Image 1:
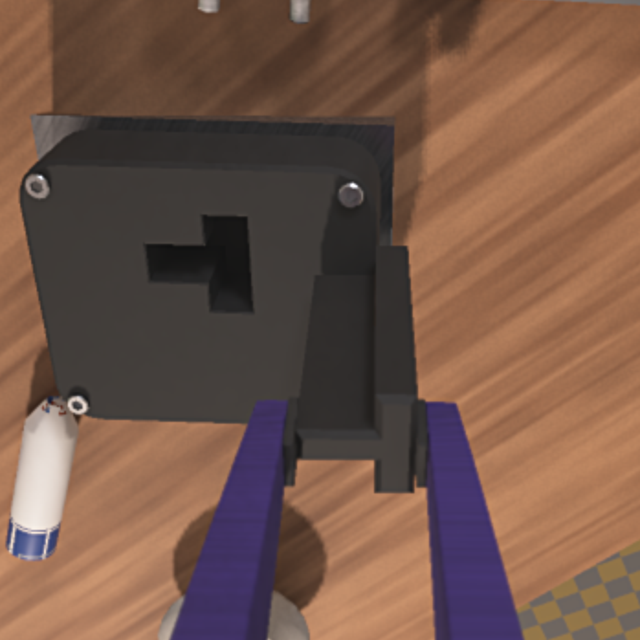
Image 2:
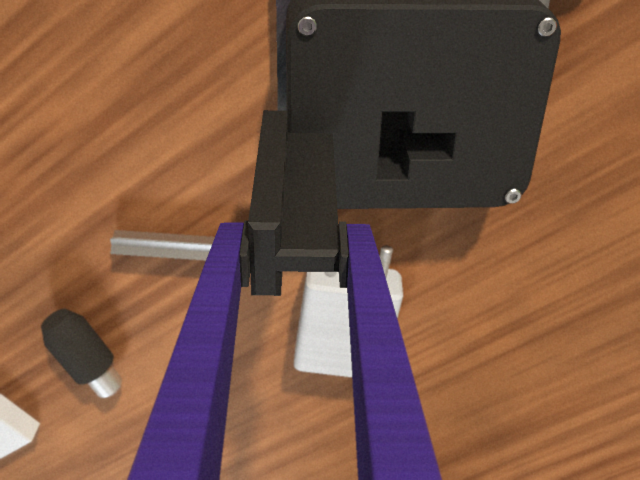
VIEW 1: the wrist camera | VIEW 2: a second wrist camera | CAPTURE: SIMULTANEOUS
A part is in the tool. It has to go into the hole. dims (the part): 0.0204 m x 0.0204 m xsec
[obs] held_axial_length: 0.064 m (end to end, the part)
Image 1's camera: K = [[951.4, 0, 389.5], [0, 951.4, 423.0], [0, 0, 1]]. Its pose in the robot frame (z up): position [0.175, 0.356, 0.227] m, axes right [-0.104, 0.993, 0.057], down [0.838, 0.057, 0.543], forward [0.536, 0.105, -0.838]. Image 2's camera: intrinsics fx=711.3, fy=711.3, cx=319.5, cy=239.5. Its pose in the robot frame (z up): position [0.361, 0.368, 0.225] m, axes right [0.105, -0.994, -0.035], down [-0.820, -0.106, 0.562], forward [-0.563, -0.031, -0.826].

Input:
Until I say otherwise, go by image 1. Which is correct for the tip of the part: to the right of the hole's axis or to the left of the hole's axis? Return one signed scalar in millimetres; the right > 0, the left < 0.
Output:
35.8
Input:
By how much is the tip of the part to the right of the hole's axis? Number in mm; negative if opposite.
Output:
35.8
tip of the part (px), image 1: [361, 285]
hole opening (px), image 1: [198, 264]
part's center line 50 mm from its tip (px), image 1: [357, 406]
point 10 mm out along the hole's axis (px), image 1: [189, 283]
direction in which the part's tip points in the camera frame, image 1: [-0.01, -0.55, 0.83]
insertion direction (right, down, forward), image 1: [0.03, -0.54, 0.84]
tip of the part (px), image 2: [298, 140]
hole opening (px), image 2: [417, 146]
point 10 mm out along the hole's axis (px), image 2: [422, 162]
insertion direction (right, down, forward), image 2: [-0.05, -0.56, 0.82]
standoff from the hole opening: 1.7 mm
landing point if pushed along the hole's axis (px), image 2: [298, 138]
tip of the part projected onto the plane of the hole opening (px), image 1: [361, 282]
